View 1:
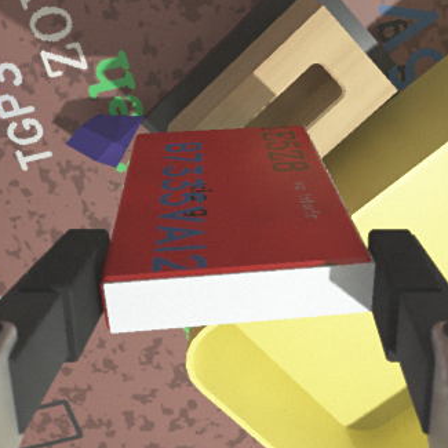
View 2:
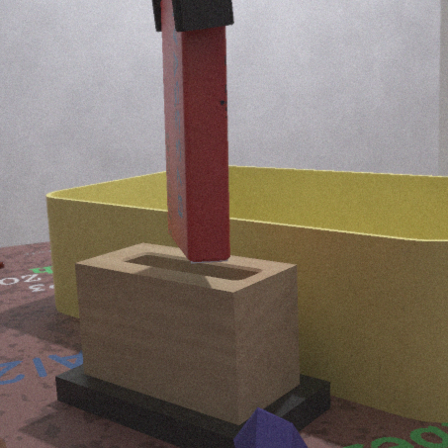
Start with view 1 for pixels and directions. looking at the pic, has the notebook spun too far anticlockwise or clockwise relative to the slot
clockwise
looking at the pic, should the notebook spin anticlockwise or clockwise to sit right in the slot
anticlockwise
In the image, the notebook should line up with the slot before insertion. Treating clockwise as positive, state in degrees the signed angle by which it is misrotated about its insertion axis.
+42°
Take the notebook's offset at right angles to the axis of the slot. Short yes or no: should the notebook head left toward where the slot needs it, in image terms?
No
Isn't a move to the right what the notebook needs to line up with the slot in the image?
Yes
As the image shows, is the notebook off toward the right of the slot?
No
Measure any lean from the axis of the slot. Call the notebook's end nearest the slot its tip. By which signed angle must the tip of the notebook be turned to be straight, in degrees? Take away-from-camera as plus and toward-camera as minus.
+2°
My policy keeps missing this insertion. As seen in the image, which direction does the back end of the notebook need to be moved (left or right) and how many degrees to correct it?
Left, 2 degrees
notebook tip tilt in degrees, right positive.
-2
